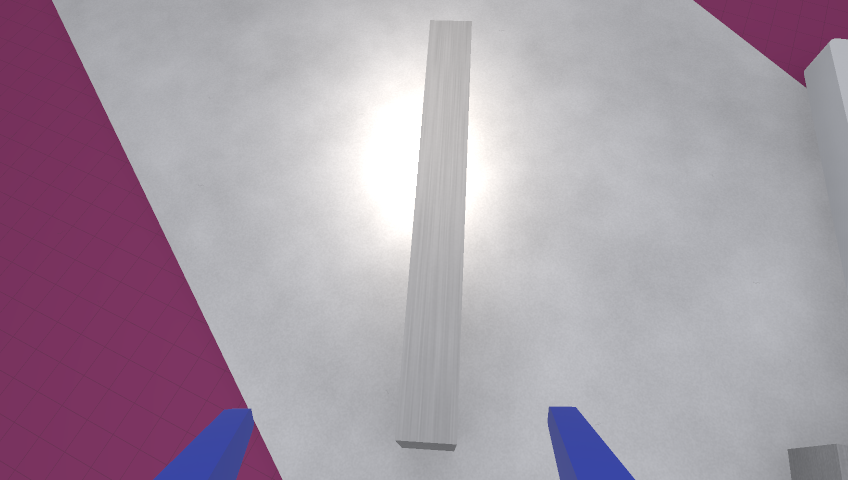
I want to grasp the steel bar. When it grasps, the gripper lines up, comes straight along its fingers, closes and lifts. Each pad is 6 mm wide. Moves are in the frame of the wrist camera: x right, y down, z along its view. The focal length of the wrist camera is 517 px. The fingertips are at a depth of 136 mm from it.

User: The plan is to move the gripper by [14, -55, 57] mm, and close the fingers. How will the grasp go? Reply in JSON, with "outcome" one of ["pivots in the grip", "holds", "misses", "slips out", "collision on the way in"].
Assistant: {"outcome": "holds"}

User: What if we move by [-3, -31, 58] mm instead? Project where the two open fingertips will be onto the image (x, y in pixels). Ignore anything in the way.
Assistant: [296, 282] and [503, 279]

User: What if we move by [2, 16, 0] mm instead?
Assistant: [260, 476] and [555, 474]
